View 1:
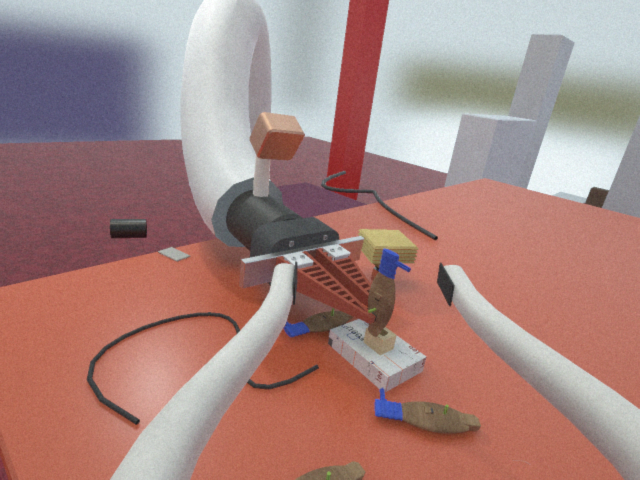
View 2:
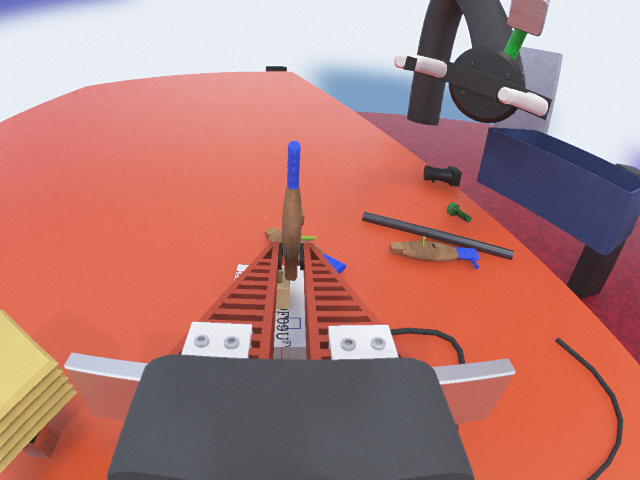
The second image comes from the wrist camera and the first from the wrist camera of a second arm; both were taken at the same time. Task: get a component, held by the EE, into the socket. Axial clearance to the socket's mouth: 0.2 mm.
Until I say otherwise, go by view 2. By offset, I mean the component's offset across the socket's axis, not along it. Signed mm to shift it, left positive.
7.3 mm
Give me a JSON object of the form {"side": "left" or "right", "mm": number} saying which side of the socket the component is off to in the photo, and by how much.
{"side": "right", "mm": 7.3}
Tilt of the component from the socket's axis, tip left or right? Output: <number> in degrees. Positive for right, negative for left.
0
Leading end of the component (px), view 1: (374, 334)
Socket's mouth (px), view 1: (381, 331)
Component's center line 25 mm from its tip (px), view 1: (380, 303)
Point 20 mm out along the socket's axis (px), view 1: (386, 306)
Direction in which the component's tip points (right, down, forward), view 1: [-0.12, 0.92, 0.38]
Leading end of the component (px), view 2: (290, 276)
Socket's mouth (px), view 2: (275, 276)
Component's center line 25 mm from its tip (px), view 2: (291, 230)
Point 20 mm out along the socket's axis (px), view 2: (274, 240)
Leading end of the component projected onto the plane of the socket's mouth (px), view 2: (290, 277)
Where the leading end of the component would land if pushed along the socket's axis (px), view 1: (374, 334)
